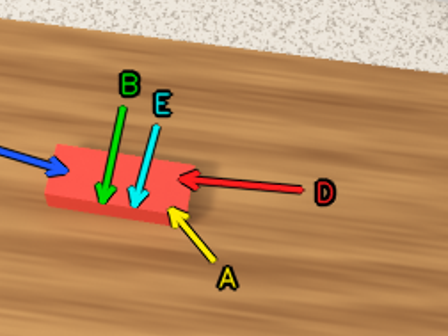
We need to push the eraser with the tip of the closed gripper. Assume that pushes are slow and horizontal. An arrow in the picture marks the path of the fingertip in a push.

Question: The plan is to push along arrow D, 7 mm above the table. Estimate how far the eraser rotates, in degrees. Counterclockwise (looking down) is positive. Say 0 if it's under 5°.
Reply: 0
